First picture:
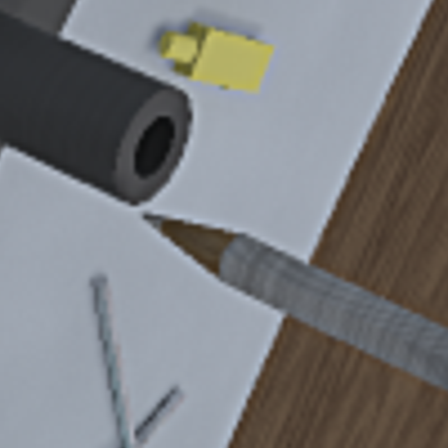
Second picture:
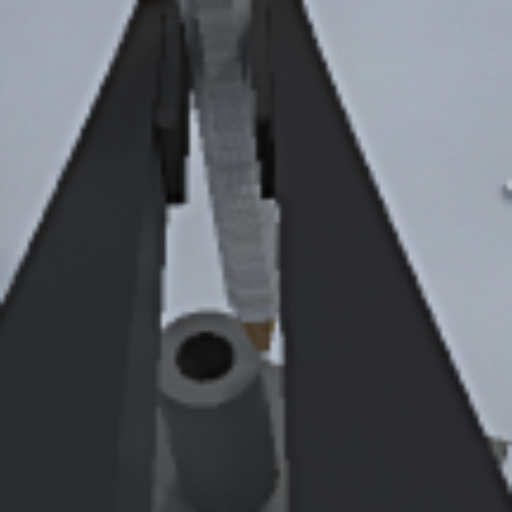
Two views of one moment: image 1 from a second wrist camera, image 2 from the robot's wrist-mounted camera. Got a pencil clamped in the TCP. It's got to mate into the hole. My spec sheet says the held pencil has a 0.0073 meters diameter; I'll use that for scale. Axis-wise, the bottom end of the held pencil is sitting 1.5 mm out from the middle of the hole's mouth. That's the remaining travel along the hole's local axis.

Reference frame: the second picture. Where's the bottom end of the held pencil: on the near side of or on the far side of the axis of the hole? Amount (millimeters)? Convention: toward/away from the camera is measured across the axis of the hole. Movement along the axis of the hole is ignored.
Near side, 2.7 mm
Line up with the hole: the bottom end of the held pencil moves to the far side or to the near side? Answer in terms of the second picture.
Far side
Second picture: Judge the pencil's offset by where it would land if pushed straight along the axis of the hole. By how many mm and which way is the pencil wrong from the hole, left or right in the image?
7.9 mm right
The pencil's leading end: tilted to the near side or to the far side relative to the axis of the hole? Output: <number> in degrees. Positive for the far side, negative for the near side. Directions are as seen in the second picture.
0
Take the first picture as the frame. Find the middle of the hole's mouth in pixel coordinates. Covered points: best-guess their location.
(154, 146)
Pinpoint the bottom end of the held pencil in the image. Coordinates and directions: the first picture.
(142, 214)
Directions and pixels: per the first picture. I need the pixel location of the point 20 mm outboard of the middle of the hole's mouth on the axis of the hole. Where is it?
(288, 208)
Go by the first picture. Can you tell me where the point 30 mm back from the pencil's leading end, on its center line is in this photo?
(346, 312)
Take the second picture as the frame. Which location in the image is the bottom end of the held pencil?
(264, 358)
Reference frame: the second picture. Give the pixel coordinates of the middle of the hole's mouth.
(205, 357)
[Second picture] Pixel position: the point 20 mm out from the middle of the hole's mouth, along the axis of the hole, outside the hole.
(188, 274)
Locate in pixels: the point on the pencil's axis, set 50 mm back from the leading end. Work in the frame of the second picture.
(231, 120)
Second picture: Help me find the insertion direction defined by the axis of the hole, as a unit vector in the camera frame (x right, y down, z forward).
[0.05, 0.71, 0.70]
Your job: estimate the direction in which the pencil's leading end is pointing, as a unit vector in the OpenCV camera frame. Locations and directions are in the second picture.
[0.05, 0.71, 0.70]
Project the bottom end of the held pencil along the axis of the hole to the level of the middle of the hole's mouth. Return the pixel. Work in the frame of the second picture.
(265, 364)
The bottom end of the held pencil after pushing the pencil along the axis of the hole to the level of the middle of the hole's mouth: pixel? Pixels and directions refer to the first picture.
(133, 210)
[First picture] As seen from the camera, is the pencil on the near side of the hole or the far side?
far
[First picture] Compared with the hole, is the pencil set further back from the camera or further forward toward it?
Further back
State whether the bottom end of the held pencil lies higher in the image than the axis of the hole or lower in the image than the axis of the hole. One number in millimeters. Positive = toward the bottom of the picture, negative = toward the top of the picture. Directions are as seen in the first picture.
8.1
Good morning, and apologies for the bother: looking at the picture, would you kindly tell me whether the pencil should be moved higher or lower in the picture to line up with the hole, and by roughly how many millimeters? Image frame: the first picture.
Higher, by 8.1 mm
